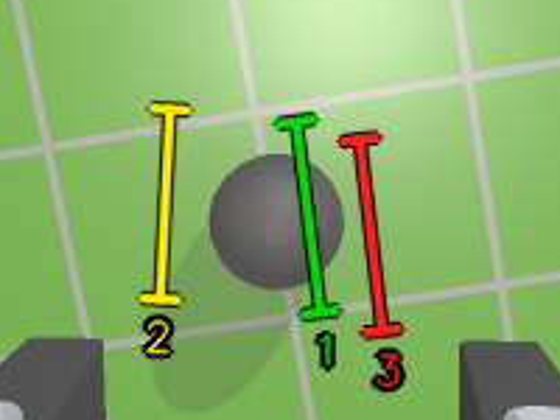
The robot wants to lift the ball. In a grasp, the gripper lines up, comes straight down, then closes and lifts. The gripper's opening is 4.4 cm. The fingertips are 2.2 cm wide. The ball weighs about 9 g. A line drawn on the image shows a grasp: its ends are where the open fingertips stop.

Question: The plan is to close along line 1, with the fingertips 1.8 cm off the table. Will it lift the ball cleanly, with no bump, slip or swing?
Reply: Yes.
